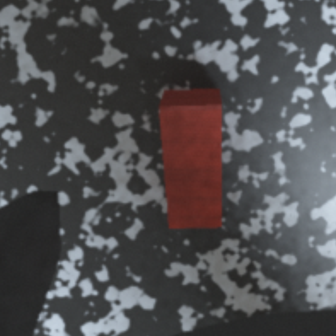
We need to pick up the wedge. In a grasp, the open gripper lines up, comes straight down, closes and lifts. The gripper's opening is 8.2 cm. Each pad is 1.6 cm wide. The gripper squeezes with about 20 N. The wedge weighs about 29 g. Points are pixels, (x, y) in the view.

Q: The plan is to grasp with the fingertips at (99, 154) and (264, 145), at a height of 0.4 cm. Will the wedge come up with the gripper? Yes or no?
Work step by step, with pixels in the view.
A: Way in: clear.
The fingers overlap it by 1.7 cm from their tips.
Width at the pads: 2.6 cm
Once gripped, the pads press on it head-on.
Weight: about 29 g
Center of mass: (192, 147), 0.3 cm horizontally from the middle of where it's gripped
The pads can hold that.
Answer: Yes
